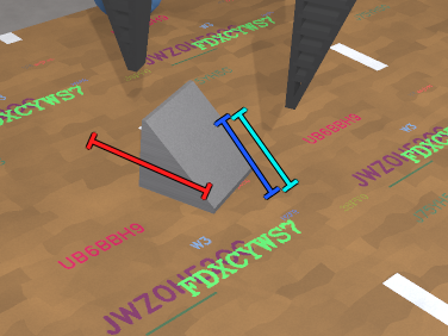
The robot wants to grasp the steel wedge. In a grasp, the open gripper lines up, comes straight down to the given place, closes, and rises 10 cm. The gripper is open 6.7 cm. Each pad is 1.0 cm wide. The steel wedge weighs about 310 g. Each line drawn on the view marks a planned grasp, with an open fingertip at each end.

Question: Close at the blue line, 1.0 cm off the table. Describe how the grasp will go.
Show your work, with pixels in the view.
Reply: Open fingertips: (222, 120) and (271, 193)
Way in: clear.
The fingers overlap it by 0.8 cm from their tips.
They meet a corner or a slope.
That's too steep for friction to hold.
Answer: It slips out as the fingers close.
